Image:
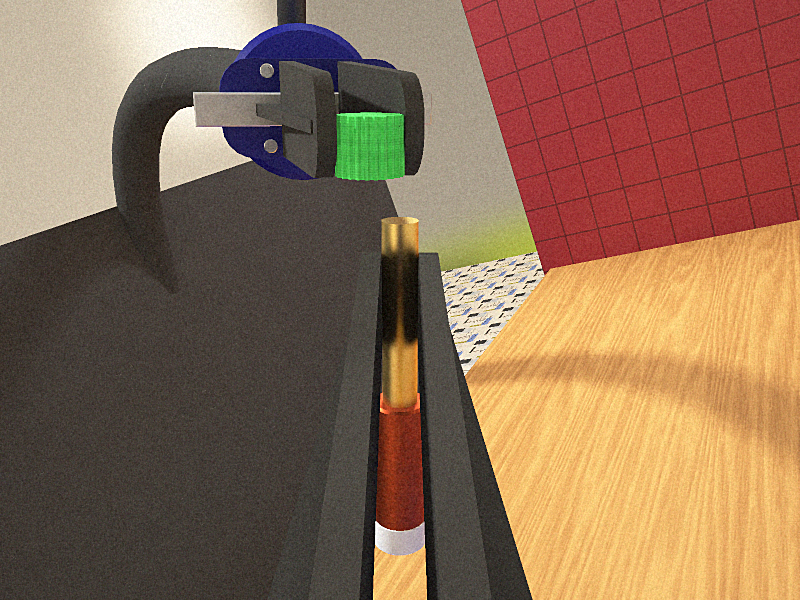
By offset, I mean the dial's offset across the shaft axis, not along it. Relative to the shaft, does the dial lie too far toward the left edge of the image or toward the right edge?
It lies too far toward the left edge.
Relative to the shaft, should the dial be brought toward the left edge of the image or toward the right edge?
It should be brought toward the right edge.
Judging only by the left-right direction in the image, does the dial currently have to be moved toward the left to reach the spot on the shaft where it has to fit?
No
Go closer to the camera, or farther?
Closer.
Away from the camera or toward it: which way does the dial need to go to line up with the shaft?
toward
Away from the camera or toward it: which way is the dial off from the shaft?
away
